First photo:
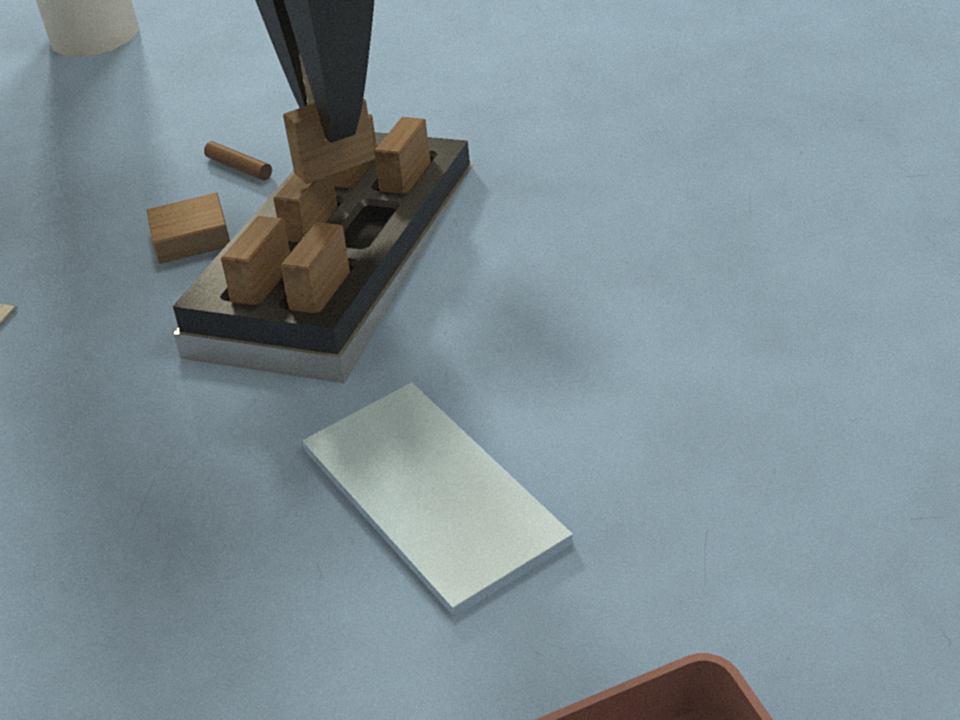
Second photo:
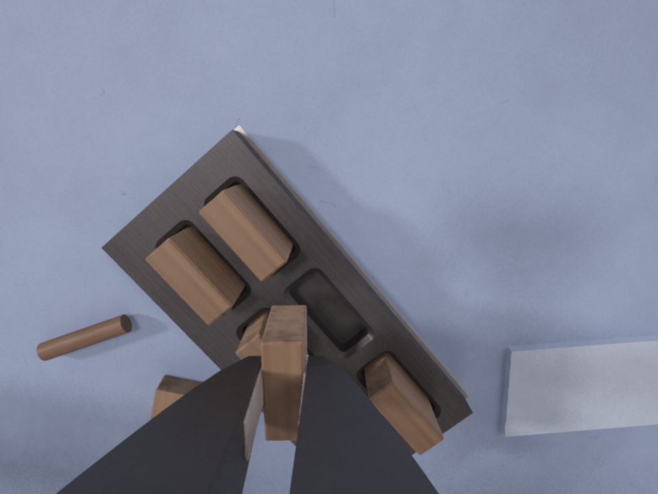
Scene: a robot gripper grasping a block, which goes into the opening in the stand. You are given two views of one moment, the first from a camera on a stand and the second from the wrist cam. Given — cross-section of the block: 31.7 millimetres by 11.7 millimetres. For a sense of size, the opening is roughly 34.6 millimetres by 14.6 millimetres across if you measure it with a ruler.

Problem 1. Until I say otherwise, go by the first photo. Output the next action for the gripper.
Twist the block 40 degrees anticlockwise, as seen from its tail end. Shift the block 8.3 mm to the right and 11.3 mm toward the viewer. Then slide it straight in.
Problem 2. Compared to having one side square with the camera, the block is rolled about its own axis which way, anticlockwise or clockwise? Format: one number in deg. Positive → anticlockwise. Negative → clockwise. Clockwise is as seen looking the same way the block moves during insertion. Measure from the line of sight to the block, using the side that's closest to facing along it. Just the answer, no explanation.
22
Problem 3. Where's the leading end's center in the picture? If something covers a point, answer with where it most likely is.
(334, 166)
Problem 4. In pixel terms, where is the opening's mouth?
(364, 223)
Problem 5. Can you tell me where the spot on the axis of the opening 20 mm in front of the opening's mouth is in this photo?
(357, 180)
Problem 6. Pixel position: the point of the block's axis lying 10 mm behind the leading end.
(331, 145)
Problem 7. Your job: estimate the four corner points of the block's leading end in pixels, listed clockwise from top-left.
(296, 173), (362, 149), (373, 159), (307, 184)
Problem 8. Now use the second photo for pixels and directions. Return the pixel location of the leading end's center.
(290, 347)
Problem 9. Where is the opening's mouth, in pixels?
(329, 314)
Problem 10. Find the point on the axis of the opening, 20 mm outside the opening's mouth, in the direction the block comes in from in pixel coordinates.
(329, 336)
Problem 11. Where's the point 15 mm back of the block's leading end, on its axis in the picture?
(286, 370)
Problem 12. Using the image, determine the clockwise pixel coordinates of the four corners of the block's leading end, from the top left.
(273, 306), (304, 306), (305, 386), (276, 386)
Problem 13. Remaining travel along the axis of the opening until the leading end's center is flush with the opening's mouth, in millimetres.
21.7 mm
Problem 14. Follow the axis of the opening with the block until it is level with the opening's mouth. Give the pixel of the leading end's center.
(295, 322)
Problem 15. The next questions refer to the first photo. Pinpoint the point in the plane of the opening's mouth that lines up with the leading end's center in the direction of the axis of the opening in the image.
(342, 212)
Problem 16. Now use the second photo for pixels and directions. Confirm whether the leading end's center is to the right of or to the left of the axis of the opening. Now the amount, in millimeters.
13.2 mm left
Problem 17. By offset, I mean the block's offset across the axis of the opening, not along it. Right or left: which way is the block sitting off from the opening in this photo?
left
